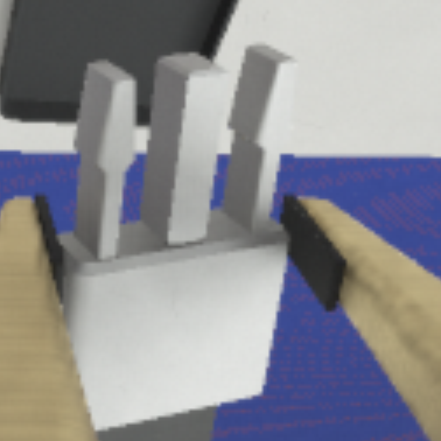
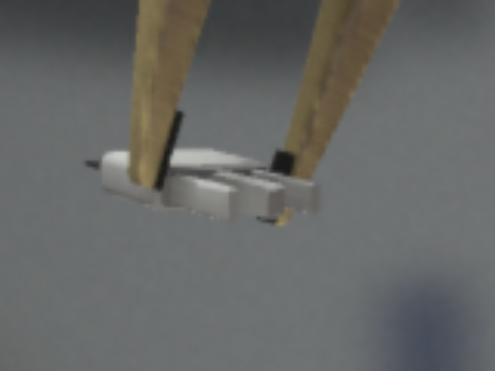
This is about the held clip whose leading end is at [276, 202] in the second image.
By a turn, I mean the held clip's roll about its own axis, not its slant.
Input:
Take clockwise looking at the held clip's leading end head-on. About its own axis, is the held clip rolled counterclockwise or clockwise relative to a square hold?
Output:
counterclockwise

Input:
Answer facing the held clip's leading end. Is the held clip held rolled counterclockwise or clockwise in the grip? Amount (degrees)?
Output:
18° counterclockwise
